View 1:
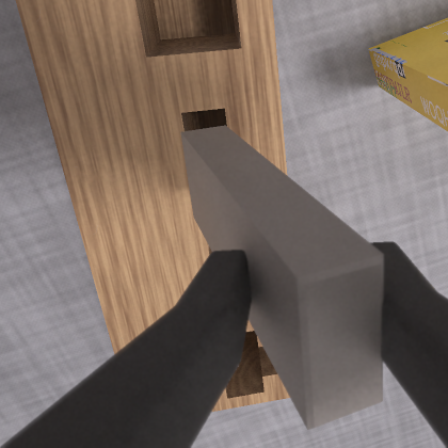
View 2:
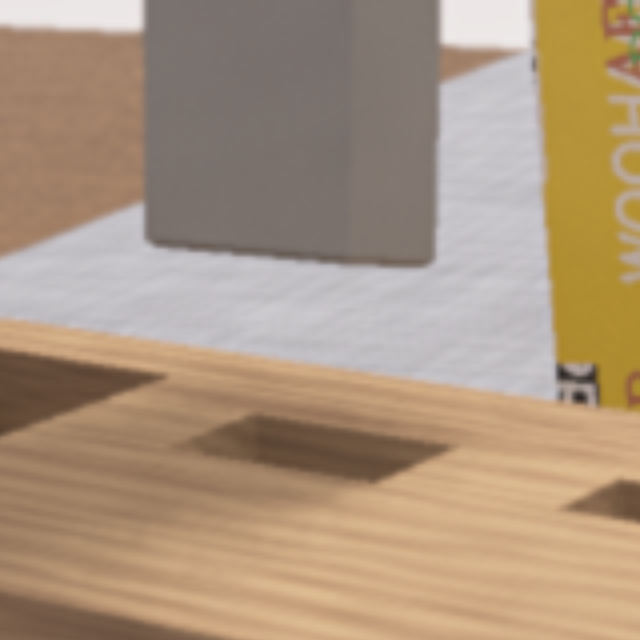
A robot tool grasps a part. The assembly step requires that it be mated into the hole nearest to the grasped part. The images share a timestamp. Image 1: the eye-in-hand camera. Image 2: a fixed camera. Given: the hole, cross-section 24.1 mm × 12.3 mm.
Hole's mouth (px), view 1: (209, 150)

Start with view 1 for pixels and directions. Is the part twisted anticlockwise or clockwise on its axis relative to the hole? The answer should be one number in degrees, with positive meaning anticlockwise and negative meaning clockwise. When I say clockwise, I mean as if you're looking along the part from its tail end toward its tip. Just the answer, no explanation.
-1

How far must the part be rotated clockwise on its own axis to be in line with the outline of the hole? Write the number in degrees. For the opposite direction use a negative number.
-1

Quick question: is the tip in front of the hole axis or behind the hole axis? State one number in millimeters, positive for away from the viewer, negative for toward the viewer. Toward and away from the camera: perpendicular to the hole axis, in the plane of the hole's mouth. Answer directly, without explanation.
0
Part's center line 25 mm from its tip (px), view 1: (233, 203)
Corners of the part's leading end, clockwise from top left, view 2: (155, 247), (235, 251), (424, 268), (348, 265)
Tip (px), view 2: (289, 258)
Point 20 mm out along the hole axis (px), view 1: (208, 174)

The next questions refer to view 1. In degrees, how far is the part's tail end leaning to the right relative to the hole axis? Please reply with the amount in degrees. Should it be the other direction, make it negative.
+13

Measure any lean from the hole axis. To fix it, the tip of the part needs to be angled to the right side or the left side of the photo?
It needs to be angled to the right side.
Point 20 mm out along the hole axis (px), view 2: (285, 226)
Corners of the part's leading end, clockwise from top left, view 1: (183, 133), (222, 127), (231, 205), (195, 213)
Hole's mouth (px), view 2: (312, 447)
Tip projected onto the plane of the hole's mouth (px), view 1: (209, 150)

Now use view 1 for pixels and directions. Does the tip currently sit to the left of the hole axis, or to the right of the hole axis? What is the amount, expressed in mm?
0 mm

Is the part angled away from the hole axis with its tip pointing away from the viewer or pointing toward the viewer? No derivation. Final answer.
Away

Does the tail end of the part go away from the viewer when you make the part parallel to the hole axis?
Yes
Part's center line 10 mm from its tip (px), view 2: (290, 140)
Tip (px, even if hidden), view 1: (208, 171)
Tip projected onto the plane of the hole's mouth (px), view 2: (312, 447)
